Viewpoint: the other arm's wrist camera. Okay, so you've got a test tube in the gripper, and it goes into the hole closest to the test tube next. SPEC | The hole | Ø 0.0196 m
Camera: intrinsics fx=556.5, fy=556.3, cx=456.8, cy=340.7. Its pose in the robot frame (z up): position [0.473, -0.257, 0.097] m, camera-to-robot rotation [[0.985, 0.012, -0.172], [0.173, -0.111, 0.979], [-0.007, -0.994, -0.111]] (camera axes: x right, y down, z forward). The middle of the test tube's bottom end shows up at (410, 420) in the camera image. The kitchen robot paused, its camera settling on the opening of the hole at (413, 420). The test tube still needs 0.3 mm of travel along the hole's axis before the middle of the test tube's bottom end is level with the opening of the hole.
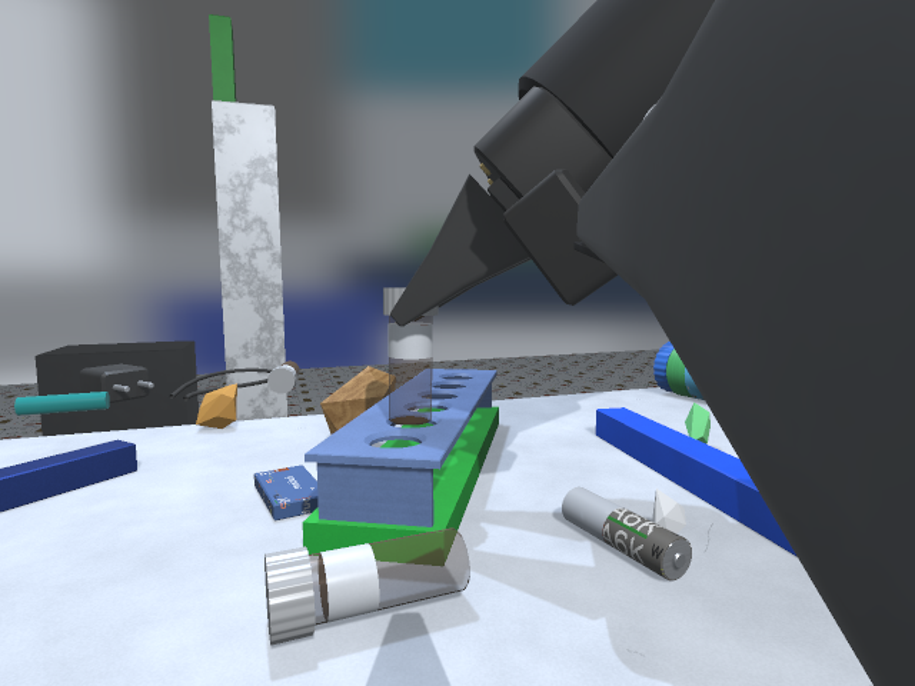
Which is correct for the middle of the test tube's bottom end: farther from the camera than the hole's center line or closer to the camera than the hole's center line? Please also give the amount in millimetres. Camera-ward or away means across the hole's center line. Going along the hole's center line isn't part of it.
Unclear from this view: somewhere between 3 mm closer and 8 mm farther. A closer look or another angle would help.
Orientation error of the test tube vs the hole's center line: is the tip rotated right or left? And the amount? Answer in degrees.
left, 1 degree
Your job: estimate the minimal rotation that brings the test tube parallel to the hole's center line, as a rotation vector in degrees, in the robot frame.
[1, -1, 0]
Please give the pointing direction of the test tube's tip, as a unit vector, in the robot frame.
[-0.02, -0.02, -1.00]
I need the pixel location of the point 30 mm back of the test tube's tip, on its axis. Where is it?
(410, 350)
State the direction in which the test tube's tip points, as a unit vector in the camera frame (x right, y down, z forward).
[-0.01, 1.00, 0.10]
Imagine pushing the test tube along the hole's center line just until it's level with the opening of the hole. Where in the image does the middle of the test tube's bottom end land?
(410, 421)
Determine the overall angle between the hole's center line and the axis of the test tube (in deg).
1 degree
